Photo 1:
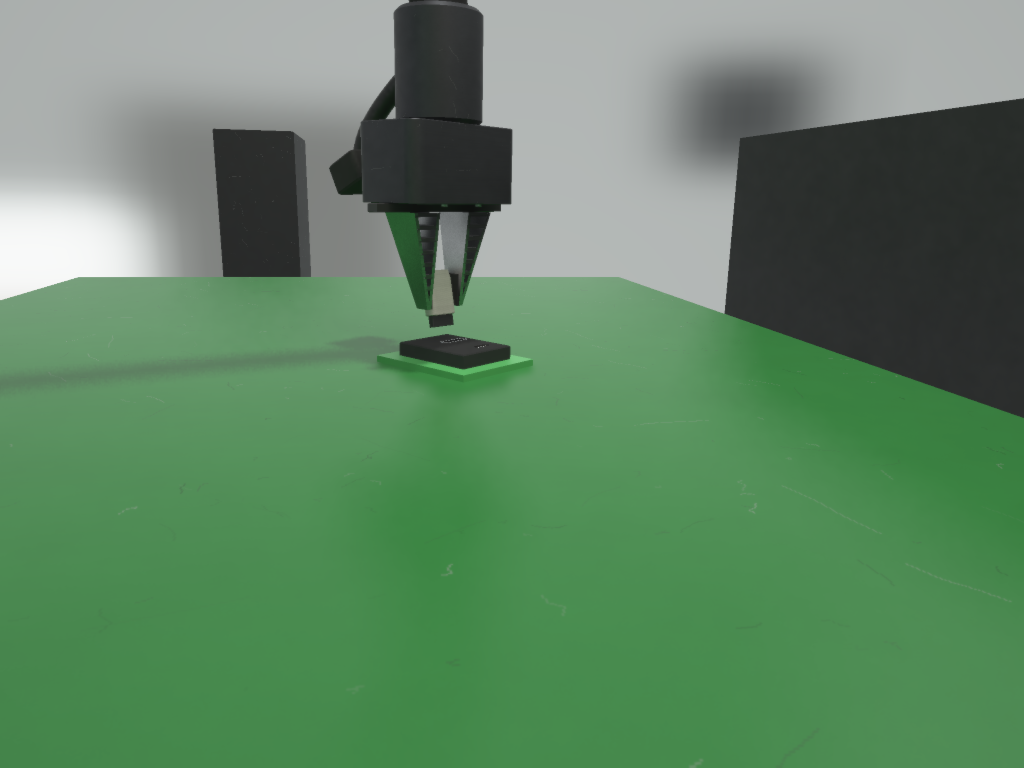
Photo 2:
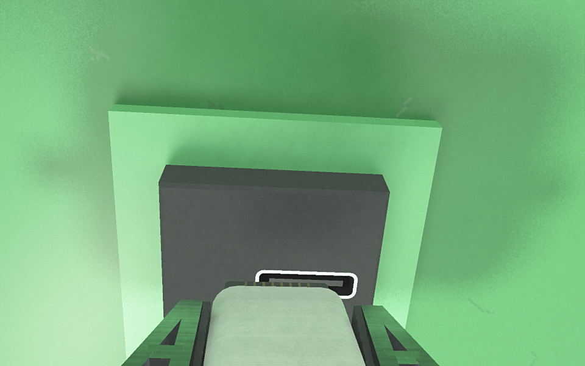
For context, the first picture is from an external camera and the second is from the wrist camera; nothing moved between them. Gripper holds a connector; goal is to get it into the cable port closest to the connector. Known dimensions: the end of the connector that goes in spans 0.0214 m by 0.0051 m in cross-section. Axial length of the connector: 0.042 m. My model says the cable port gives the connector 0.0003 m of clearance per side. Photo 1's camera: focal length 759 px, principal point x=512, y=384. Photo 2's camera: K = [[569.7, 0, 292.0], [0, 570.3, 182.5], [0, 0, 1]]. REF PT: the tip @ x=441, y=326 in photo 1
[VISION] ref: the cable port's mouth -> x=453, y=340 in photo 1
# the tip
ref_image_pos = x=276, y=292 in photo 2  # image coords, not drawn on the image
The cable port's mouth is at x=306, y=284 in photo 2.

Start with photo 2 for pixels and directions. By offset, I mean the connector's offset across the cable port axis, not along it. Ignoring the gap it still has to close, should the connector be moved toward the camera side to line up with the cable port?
No

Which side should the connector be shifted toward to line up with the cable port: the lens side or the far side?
the far side

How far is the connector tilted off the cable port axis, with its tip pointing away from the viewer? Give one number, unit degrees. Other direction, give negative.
+11

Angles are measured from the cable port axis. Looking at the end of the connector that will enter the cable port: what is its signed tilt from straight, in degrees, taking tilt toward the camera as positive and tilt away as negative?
-11°

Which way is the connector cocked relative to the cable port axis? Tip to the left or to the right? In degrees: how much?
3° left

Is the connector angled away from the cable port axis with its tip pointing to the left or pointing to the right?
Left

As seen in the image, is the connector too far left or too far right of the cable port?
Too far left

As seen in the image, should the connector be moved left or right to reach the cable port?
Right
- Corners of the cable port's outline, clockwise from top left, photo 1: x=440, y=341, x=461, y=338, x=466, y=339, x=446, y=342
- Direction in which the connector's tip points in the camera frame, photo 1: [0.12, 0.99, 0.10]
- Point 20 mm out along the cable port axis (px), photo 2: x=312, y=343
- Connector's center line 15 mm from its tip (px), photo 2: x=279, y=327
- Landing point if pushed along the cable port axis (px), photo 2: x=275, y=263
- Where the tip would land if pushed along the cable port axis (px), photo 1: x=442, y=340
